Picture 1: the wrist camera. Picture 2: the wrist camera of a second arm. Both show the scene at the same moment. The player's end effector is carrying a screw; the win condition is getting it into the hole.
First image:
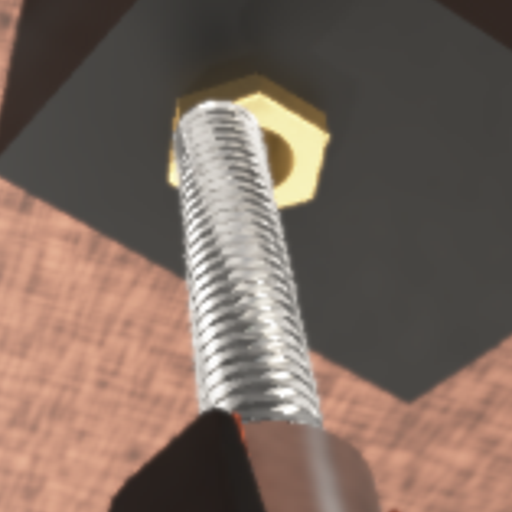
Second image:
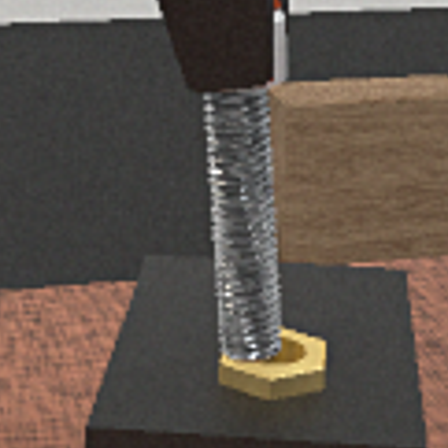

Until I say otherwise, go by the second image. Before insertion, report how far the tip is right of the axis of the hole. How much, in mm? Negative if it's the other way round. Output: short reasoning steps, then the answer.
Tip at [251, 349], hole at [273, 350]
Gap along the axis ≈ 4.1 mm
Pushed straight in, it lands at [250, 368]
Its miss has a component of 22.0 px left
Scale that way ≈ 5.07 px/mm
Offset = 22.0 / 5.07 = 4.3 mm
Answer: -4.3

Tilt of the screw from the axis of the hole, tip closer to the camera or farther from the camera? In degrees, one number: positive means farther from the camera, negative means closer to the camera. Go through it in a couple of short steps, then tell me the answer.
If it were straight, the screw would be seen about 64° from end-on
It's seen about 64° from end-on
Its rear end leans 64 - 64 = 0°
Answer: 0

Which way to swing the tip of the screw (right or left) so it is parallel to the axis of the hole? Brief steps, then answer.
Tip at [251, 349]
30 mm back along its center line: [242, 203]
If it were straight, that would be at [256, 204]
The difference has a component of 13.6 px left
At about 5.41 px/mm, that's 13.6 / 5.41 = 2.5 mm
Its rear end leans asin(2.5 / 30) = 5° that way, so its tip points right
Answer: left

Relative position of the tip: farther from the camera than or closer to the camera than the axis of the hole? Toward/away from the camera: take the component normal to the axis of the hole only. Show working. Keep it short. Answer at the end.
The second image: tip at [251, 349], hole at [273, 350]
The first image: tip at [217, 134], hole at [246, 161]
Let g be the gap along the axis, d the offset away from the second image's camera, and s the offset to the right in the second image
s ≈ -4.3 mm
In the second image it looks -0.1 mm out along the axis: 0.9 g + 0.44 d = -0.1
In the first image it looks -3.7 mm across the axis (right is positive): 0.76 d - 0.65 s = -3.7
Solving: g = 4.1 mm, d = -8.5 mm
Answer: closer

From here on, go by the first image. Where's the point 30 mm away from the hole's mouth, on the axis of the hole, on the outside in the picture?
[261, 333]

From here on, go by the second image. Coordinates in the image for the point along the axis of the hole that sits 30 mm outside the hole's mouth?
[279, 210]

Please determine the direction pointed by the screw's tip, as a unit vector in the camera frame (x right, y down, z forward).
[0.07, 0.93, 0.37]

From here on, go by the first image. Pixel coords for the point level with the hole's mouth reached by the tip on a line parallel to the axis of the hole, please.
[216, 114]

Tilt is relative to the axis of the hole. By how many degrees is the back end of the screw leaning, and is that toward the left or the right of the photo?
4°, toward the right.

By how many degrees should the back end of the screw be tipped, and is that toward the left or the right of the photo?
4°, toward the left.
